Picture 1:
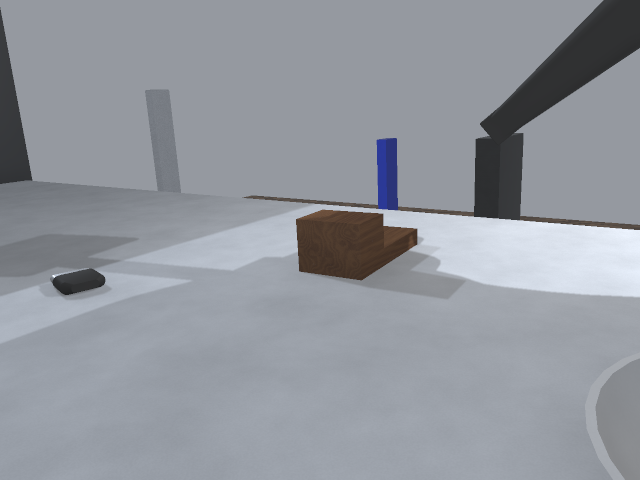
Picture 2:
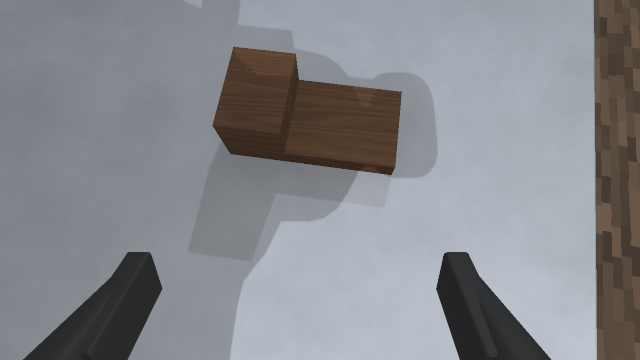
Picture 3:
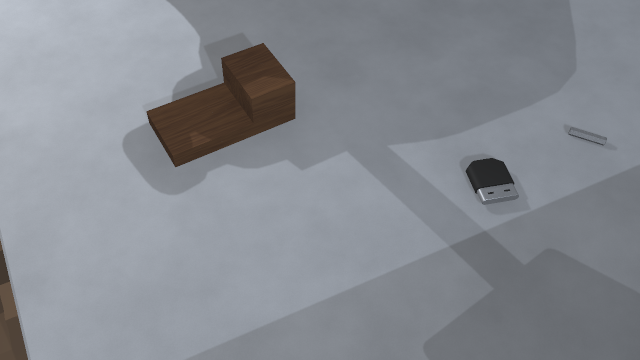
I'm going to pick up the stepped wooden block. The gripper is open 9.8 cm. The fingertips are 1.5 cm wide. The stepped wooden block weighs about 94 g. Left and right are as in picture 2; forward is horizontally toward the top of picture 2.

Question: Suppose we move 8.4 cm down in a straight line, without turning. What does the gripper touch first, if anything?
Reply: Nothing
